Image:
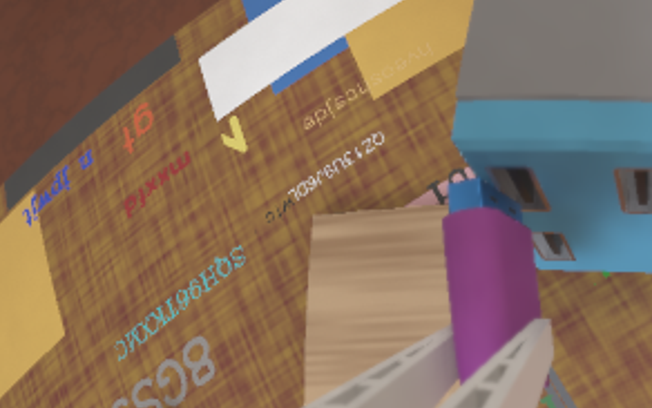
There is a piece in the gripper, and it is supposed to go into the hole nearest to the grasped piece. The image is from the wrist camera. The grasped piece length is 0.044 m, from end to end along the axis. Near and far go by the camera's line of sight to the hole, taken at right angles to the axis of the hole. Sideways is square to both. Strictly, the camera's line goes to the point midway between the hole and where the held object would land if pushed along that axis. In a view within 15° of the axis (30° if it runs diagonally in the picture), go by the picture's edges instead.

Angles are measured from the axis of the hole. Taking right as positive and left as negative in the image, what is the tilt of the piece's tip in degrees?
-11°
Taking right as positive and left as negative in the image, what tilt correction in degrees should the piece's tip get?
11°
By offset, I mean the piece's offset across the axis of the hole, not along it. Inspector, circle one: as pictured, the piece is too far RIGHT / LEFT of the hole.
Left
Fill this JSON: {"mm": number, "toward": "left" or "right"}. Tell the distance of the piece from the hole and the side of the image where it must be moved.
{"mm": 7.7, "toward": "right"}
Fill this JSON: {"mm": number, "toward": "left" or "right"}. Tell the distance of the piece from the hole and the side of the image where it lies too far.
{"mm": 7.7, "toward": "left"}
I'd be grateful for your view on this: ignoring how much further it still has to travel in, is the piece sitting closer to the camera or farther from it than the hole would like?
closer
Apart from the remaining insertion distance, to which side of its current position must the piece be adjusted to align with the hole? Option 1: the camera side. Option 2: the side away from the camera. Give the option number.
2
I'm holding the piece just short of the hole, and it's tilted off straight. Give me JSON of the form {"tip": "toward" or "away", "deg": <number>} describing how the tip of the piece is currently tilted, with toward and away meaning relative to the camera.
{"tip": "toward", "deg": 3}
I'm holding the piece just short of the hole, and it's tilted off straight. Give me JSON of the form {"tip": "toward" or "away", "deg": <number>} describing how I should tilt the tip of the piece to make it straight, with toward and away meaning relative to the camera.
{"tip": "away", "deg": 3}
